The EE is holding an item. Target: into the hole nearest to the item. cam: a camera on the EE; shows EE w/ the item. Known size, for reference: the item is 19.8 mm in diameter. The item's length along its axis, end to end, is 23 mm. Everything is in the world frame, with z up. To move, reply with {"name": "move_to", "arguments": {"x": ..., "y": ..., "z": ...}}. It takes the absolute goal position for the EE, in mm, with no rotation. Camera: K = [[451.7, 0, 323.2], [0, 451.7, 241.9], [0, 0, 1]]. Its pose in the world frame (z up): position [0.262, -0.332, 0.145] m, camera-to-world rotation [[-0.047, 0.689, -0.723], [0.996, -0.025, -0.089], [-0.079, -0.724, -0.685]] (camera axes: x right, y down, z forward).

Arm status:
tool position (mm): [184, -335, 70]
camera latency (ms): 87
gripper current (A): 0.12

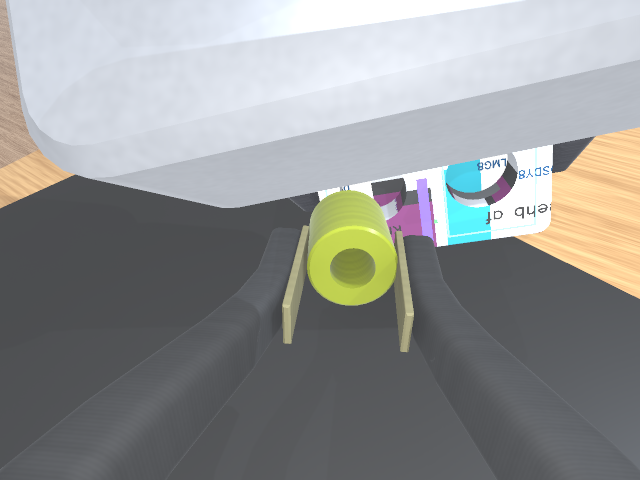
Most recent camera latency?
87 ms
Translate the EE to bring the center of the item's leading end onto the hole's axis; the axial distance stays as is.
{"name": "move_to", "arguments": {"x": 184, "y": -328, "z": 70}}
